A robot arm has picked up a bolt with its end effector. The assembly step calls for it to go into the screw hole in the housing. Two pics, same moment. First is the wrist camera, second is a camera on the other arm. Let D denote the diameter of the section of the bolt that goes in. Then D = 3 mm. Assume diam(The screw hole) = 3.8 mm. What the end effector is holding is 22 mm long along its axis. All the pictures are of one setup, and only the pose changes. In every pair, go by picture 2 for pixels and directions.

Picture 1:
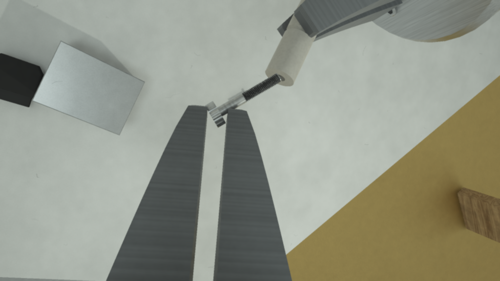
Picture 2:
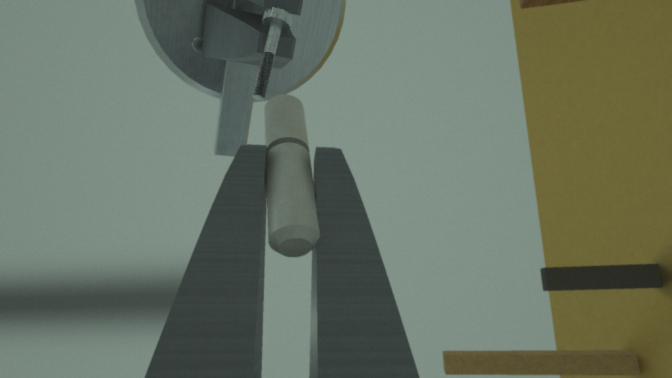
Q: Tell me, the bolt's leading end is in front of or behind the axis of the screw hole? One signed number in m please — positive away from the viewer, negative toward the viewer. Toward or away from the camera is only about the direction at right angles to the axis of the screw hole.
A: -0.0017
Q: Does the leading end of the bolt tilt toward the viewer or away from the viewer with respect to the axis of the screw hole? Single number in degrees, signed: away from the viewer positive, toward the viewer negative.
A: 31
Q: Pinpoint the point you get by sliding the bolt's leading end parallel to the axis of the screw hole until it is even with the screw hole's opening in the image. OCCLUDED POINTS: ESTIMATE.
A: x=258, y=105
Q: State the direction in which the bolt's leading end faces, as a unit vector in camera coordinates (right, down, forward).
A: [-0.19, 0.96, -0.20]

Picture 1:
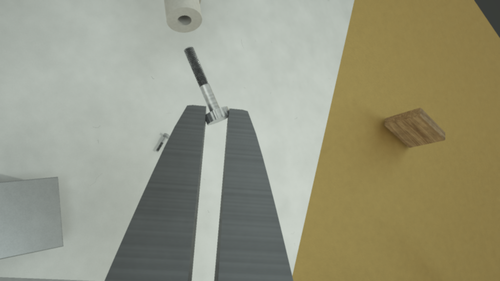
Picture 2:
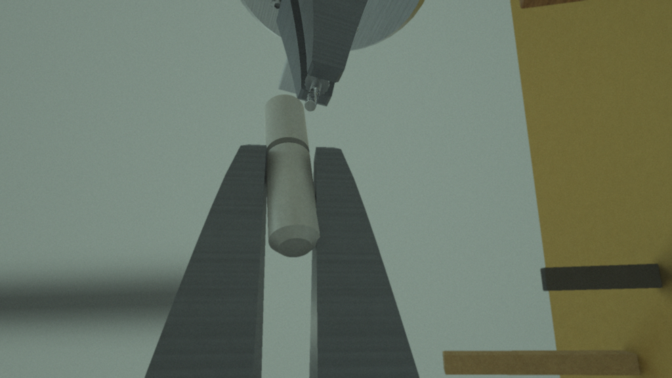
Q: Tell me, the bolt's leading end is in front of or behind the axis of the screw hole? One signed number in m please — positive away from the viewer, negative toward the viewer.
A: 0.0025
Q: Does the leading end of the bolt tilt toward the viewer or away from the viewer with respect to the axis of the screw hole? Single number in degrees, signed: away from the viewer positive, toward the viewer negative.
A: -20
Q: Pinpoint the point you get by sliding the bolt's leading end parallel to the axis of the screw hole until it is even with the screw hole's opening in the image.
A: x=311, y=116
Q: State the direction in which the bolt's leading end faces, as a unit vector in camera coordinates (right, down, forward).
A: [-0.05, 0.49, -0.87]

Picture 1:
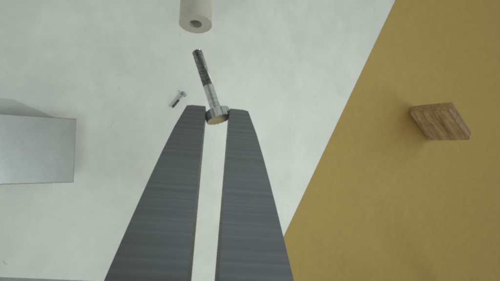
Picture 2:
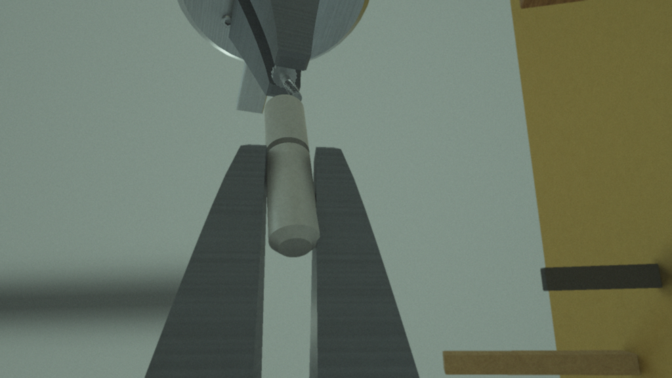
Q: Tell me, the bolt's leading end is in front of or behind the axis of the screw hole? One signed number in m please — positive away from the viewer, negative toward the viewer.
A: 0.0017
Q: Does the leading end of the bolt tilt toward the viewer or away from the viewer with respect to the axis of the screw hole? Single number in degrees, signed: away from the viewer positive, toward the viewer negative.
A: -17
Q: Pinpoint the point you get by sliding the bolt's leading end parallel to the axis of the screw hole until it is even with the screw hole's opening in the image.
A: x=298, y=115
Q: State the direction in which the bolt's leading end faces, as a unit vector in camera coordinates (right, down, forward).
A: [0.25, 0.50, -0.83]
